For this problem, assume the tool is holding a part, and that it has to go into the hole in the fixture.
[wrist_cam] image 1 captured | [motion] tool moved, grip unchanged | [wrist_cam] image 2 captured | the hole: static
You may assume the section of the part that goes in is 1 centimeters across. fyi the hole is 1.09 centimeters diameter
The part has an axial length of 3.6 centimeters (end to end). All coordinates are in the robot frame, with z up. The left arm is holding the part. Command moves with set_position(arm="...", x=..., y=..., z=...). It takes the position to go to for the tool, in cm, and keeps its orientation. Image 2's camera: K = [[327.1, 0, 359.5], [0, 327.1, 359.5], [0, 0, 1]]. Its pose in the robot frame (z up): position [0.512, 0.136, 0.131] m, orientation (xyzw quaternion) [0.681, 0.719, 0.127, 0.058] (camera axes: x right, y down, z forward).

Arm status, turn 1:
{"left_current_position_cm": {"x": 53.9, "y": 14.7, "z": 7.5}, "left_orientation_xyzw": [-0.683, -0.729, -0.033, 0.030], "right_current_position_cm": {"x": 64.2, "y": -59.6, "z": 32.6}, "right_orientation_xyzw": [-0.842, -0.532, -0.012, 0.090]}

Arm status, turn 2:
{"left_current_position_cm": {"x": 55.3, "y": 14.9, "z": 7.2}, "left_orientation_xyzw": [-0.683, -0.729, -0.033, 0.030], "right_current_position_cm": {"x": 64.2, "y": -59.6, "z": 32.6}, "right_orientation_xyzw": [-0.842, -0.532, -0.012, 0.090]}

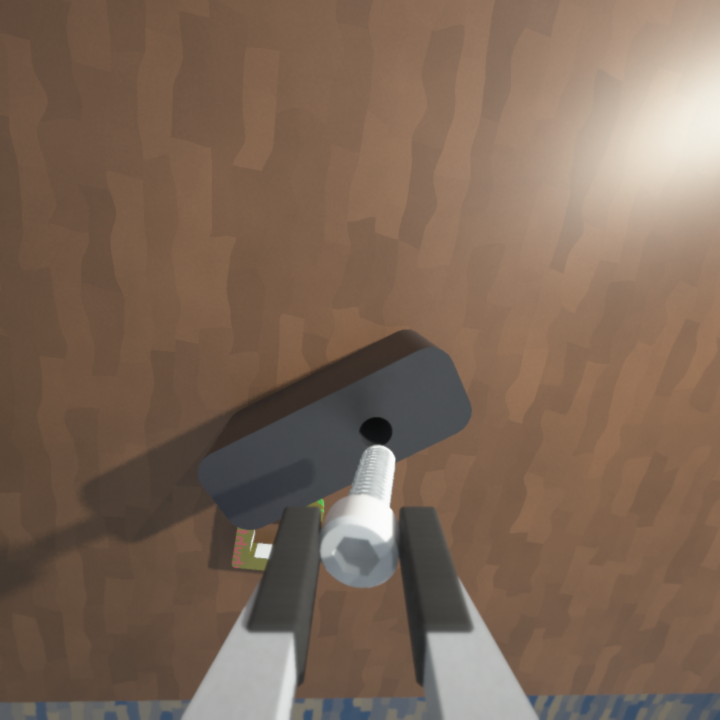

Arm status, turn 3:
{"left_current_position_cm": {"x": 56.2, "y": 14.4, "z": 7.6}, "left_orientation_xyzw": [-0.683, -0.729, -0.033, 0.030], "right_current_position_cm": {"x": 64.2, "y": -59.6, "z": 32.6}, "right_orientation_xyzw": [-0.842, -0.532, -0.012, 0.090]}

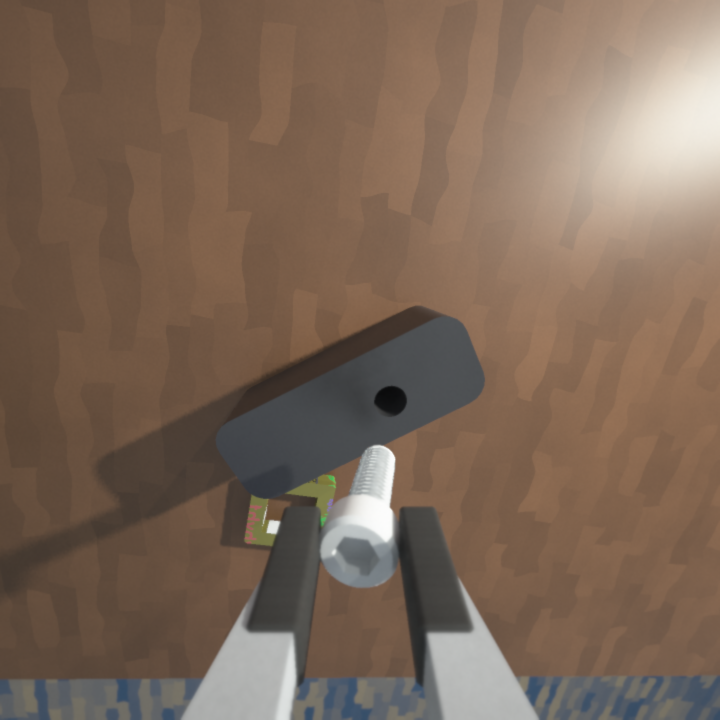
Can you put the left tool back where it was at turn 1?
set_position(arm="left", x=53.9, y=14.7, z=7.5)

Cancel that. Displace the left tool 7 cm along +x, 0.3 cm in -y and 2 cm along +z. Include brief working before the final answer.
Now at {"x": 56.2, "y": 14.4, "z": 7.6}
Move by {"x": 7.0, "y": -0.3, "z": 2.0}
x: 56.2 + 7.0 = 63.2
y: 14.4 - 0.3 = 14.1
z: 7.6 + 2.0 = 9.6
Final answer: set_position(arm="left", x=63.2, y=14.1, z=9.6)
